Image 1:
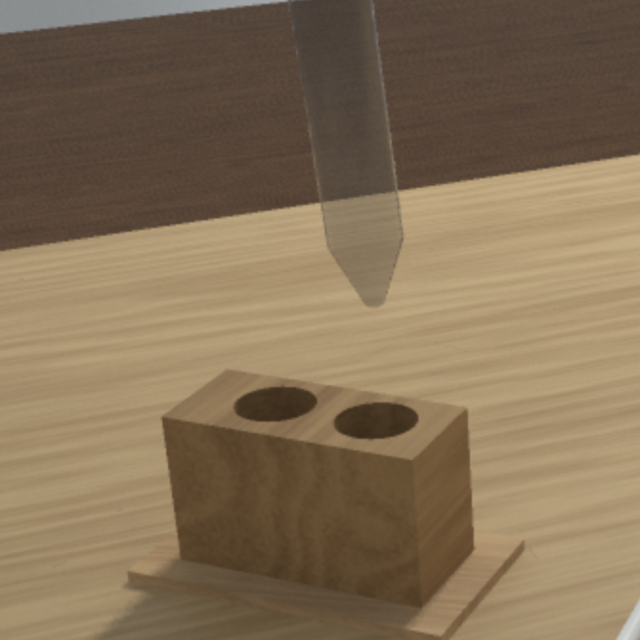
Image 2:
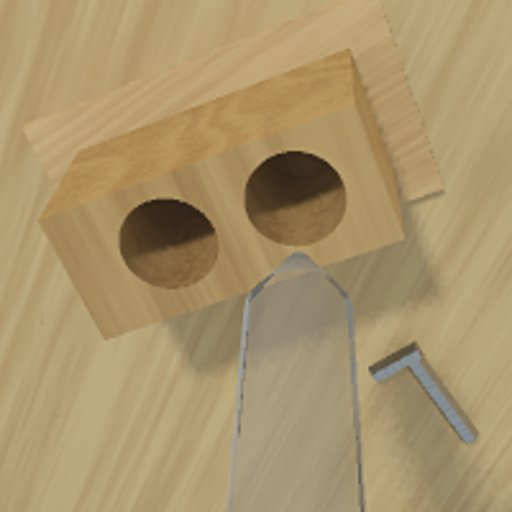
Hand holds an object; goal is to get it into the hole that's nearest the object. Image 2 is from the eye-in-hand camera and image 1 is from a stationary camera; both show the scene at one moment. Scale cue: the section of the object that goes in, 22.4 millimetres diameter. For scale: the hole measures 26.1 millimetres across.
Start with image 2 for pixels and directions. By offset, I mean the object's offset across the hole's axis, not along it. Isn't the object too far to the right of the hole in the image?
Yes
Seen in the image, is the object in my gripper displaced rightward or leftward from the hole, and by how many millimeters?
Rightward, 1.6 mm
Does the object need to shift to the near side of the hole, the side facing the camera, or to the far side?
far
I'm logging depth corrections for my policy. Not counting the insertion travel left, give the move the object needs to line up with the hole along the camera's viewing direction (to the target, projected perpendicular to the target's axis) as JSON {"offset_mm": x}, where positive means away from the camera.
{"offset_mm": 1.5}
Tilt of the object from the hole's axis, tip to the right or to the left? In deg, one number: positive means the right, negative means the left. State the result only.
-1
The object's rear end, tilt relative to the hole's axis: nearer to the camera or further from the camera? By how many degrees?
further, 5°
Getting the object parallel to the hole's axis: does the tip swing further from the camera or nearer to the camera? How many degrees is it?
further, 5°
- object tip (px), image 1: (374, 303)
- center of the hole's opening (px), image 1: (376, 420)
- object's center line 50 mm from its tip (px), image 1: (351, 143)
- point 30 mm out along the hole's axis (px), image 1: (369, 329)
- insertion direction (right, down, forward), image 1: [0.02, 0.88, 0.47]
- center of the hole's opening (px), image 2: (295, 200)
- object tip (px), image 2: (299, 262)
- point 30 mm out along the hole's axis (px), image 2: (292, 252)
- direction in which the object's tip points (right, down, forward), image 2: [0.00, -0.59, 0.81]
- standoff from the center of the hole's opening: 38.2 mm
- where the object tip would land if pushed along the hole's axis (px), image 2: (302, 194)
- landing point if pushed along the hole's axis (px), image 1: (383, 420)
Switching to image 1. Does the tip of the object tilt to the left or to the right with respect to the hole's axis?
right
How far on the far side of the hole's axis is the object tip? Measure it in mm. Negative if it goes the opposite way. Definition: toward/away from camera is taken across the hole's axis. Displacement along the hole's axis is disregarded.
-0.4
